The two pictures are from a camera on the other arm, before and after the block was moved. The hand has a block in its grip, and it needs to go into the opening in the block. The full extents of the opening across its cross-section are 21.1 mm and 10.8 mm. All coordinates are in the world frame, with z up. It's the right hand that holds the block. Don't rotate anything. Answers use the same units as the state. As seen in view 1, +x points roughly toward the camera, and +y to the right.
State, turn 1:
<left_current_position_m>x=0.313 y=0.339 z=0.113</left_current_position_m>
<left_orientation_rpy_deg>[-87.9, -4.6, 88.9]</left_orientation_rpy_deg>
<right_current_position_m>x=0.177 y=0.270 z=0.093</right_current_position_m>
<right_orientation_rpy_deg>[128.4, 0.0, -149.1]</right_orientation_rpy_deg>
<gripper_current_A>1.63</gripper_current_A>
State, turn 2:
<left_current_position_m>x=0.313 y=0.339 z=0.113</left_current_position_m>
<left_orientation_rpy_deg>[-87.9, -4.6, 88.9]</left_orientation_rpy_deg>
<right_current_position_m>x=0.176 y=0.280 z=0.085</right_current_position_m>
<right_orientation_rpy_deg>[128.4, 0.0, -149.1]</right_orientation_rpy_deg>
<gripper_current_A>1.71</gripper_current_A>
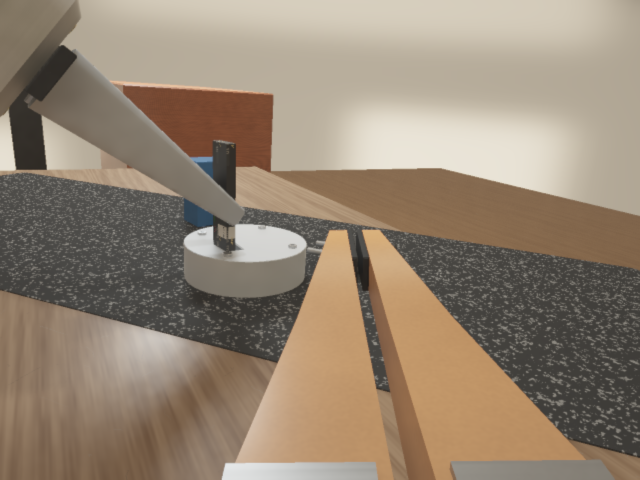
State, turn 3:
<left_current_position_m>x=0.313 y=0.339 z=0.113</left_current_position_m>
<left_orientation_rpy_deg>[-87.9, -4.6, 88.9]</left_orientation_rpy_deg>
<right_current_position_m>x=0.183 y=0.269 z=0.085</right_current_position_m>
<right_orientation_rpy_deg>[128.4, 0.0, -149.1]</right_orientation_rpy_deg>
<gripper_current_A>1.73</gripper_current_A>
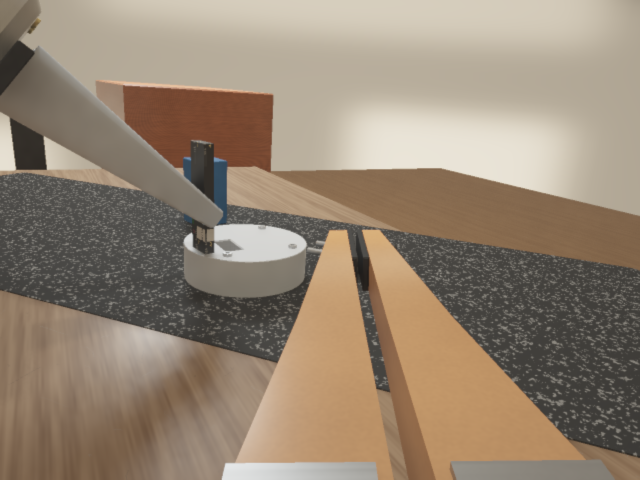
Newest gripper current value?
1.73 A
